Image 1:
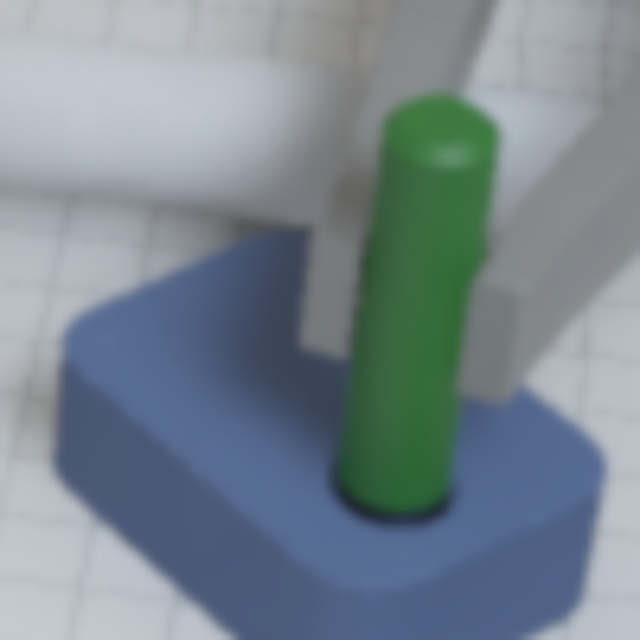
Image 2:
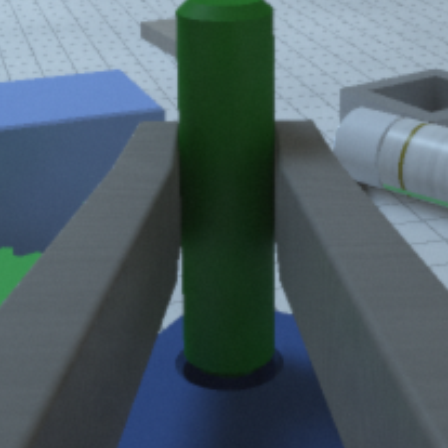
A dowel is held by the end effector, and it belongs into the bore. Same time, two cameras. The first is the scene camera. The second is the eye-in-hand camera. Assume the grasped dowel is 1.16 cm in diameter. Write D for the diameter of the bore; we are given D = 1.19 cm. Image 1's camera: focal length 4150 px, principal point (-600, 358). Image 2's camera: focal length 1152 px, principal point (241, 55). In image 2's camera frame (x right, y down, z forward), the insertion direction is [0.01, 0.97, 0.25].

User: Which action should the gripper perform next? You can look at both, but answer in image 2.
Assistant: It's lined up and straight, so push it straight in.
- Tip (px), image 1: (393, 484)
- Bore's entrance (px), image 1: (393, 484)
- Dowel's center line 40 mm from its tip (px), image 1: (435, 178)
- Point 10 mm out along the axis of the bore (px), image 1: (403, 412)
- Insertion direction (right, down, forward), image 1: [0.05, 0.77, 0.64]
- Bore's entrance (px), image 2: (229, 361)
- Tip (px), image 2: (229, 359)
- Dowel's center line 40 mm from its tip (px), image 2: (225, 57)
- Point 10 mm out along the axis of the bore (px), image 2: (228, 289)
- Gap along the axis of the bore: 0 mm
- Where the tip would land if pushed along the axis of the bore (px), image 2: (229, 361)
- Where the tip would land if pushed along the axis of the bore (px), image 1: (392, 485)
